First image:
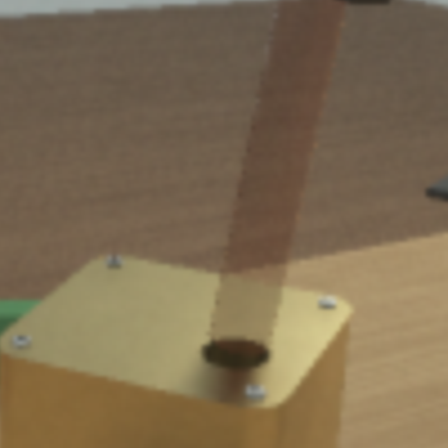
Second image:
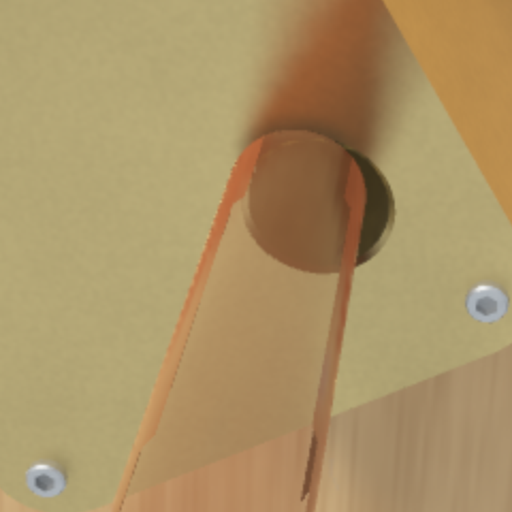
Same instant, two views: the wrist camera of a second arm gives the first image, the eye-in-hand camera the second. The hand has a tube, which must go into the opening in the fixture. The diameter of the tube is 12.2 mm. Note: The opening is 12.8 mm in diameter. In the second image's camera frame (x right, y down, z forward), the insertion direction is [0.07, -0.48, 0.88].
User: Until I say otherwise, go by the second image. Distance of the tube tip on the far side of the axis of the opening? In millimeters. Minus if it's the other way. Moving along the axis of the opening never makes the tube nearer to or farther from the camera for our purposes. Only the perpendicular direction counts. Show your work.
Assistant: The second image: tip at (297, 190), opening at (317, 207)
The first image: tip at (238, 343), opening at (235, 353)
Let g be the gap along the axis, d the offset away from the second image's camera, and s the offset to the right in the second image
s ≈ -2.1 mm
In the second image it looks -0.9 mm out along the axis: 0.51 g + 0.86 d + 0.01 s = -0.9
In the first image it looks 2.0 mm out along the axis: 0.9 g - 0.2 d - 0.39 s = 2.0
Solving: g = 1.0 mm, d = -1.6 mm
So: -1.6
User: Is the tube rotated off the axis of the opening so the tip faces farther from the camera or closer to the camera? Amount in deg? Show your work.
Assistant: If it were straight, the tube would be seen about 30° from end-on
It's seen about 22° from end-on
Its tail end leans 30 - 22 = 8° closer to the camera, so its tip points farther from the camera
So: farther, 8°
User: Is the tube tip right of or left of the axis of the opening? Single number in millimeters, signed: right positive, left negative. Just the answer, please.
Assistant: -2.1
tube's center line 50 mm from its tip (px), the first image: (291, 96)
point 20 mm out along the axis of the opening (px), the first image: (241, 258)
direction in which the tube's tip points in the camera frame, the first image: [-0.16, 0.90, 0.40]
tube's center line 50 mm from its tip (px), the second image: (224, 474)
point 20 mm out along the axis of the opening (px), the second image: (282, 329)
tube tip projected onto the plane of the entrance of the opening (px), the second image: (299, 185)
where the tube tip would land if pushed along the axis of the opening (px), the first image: (238, 347)
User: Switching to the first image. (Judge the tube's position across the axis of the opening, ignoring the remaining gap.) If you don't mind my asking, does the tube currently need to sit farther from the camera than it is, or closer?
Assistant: closer
